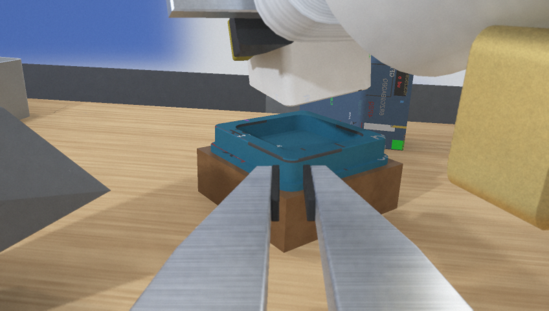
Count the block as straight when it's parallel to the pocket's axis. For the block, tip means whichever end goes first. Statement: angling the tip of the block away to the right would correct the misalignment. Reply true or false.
false

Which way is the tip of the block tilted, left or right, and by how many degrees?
Right, 6 degrees

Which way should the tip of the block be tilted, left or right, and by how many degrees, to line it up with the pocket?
Left, 6 degrees

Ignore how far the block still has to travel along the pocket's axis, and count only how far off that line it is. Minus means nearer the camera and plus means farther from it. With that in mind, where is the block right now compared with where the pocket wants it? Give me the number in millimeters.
-4.1 mm

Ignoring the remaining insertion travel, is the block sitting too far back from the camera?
No.

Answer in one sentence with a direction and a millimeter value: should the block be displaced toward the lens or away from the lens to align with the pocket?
It should be displaced 4.1 mm away from the lens.

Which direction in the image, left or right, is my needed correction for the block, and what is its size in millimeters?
Left, 2.9 mm

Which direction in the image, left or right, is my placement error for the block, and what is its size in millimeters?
Right, 2.9 mm

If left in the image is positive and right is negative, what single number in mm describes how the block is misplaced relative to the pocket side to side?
-2.9 mm

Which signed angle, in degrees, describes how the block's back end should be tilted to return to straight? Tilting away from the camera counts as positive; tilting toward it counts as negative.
+6°

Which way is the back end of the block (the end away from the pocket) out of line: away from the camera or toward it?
Toward it

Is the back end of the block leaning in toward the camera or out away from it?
toward
